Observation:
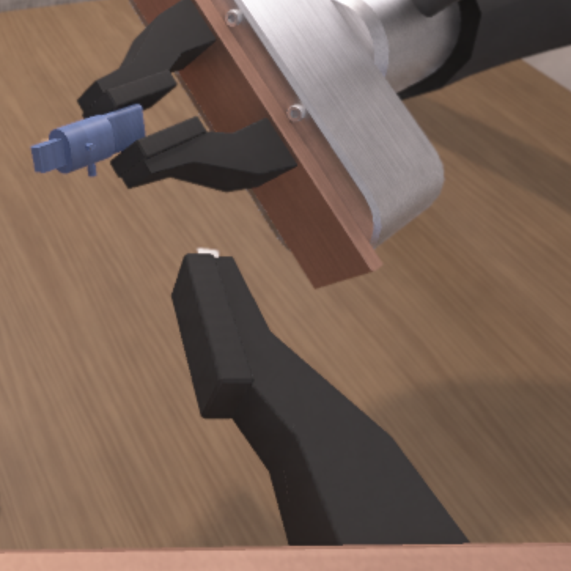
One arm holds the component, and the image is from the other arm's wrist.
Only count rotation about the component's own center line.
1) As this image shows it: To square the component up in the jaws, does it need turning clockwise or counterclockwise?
counterclockwise
